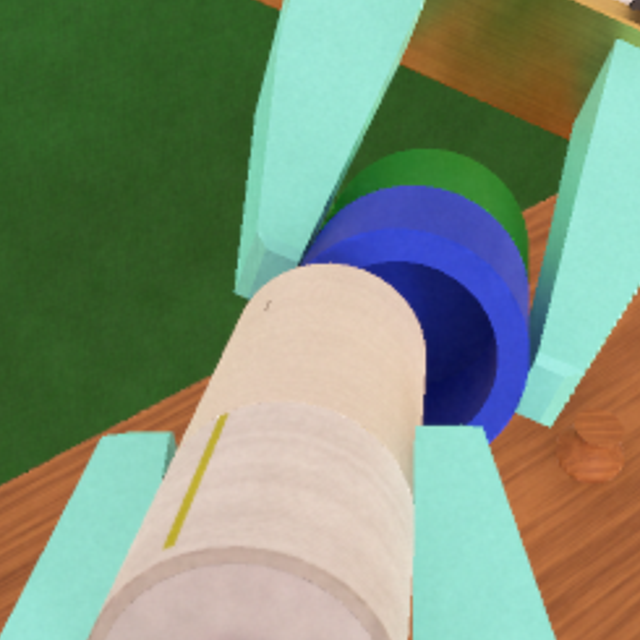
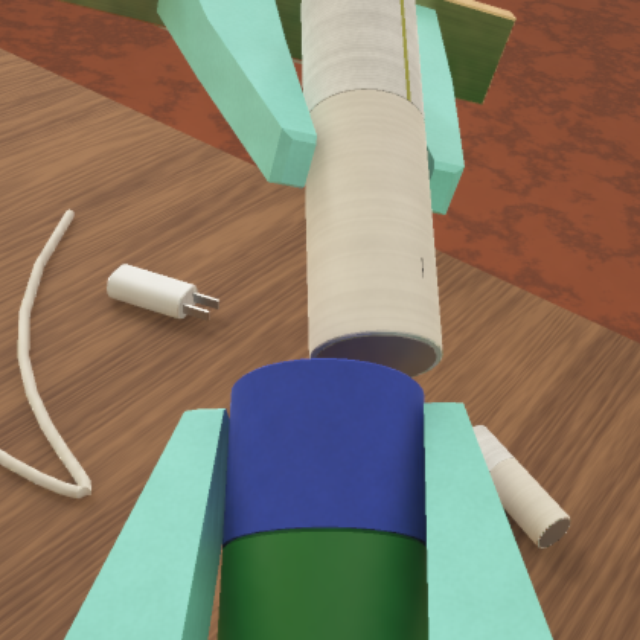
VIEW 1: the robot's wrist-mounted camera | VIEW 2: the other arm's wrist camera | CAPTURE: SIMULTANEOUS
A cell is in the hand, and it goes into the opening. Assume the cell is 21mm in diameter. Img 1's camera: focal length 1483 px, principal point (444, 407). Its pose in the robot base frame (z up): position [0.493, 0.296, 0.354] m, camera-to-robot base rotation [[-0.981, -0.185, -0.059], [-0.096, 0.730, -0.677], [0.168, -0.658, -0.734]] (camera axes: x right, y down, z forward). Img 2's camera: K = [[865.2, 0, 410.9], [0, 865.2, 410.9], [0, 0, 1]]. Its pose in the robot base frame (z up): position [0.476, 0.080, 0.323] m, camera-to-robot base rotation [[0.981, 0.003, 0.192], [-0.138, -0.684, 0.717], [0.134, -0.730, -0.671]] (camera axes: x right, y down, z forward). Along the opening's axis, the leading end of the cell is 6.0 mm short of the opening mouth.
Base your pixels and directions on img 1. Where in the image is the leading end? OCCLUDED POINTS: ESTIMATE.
(329, 355)
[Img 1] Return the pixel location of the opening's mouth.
(399, 356)
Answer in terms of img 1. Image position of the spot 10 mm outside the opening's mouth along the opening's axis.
(392, 386)
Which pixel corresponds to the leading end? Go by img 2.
(376, 360)
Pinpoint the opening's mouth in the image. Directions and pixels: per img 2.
(328, 395)
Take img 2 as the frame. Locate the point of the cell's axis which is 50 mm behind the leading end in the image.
(363, 98)
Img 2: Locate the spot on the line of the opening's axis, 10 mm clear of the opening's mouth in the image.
(329, 336)
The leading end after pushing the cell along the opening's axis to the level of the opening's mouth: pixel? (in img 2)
(376, 396)
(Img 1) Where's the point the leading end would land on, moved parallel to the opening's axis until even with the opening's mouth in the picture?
(336, 339)
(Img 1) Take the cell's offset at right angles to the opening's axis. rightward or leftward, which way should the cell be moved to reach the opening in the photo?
rightward
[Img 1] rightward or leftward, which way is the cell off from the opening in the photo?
leftward
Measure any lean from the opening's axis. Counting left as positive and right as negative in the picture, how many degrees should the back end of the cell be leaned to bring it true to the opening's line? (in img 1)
2°
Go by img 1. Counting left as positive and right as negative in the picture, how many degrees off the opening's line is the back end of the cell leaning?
-2°
